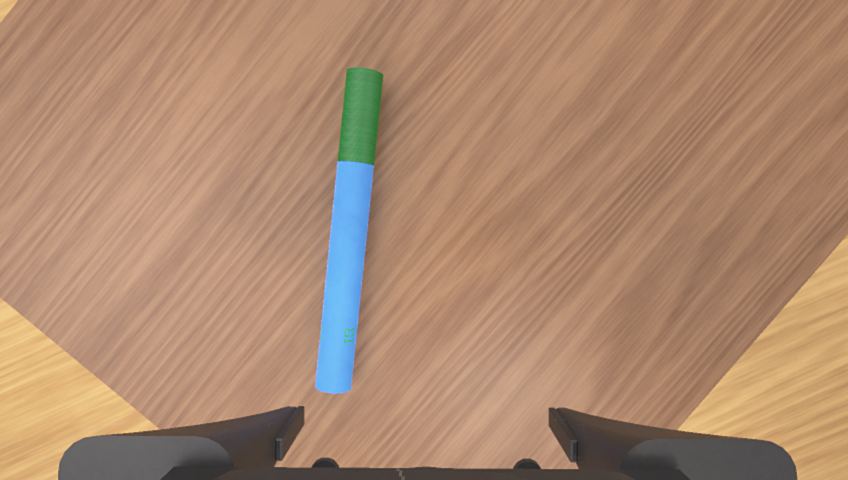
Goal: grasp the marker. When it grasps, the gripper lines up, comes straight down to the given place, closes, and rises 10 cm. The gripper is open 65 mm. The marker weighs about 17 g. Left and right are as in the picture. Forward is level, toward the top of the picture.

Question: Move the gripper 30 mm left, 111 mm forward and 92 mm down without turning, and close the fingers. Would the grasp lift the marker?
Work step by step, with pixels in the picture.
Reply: Open fingertips: [285, 88] and [431, 89]
Their height above the table: 6 mm
Way in: clear.
The fingers overlap it by 10 mm from their tips.
Width at the pads: 16 mm
Once gripped, the pads press on it head-on.
Weight: about 17 g
Center of mass: [349, 230], 63 mm horizontally from the middle of where it's gripped
The pads can hold that.
Answer: Yes.

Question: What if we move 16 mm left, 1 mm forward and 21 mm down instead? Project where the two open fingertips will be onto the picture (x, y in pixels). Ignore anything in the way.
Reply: [268, 385] and [478, 386]

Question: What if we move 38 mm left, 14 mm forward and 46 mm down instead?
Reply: [231, 327] and [411, 328]

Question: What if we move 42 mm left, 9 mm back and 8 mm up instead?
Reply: [131, 463] and [388, 464]
